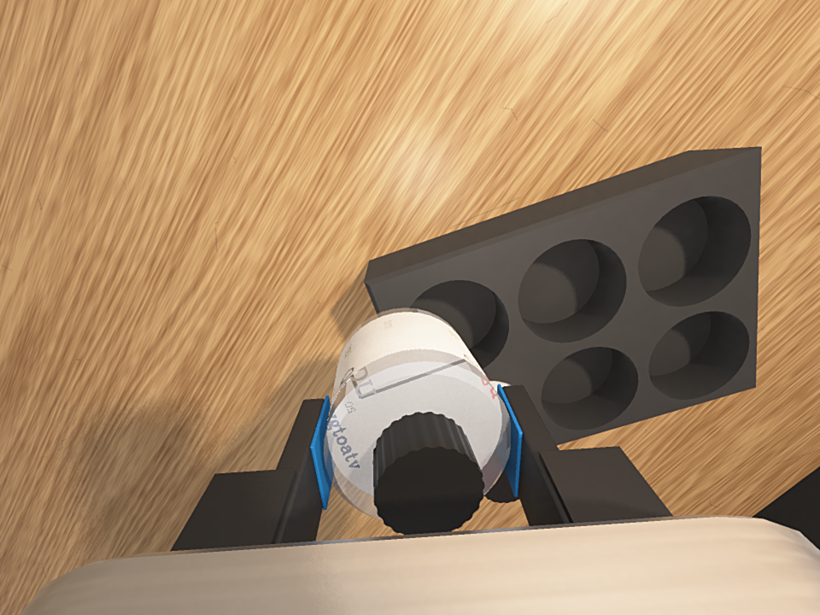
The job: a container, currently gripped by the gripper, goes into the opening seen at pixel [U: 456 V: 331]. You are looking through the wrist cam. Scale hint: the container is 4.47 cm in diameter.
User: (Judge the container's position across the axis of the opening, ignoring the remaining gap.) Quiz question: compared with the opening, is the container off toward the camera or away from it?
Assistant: Toward it

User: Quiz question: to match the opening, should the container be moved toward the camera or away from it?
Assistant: Away from it

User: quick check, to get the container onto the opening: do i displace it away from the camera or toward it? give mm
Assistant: away from the camera, 5.9 mm

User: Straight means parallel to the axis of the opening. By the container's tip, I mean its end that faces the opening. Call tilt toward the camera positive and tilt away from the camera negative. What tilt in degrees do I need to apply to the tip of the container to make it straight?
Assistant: +4°

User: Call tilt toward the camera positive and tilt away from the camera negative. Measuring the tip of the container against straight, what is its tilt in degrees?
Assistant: -4°

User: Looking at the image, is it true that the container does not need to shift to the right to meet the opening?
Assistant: No

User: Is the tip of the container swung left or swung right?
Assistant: It's swung left.

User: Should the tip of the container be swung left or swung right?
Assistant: It should be swung right.

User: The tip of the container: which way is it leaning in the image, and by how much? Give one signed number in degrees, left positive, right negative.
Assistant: 5°
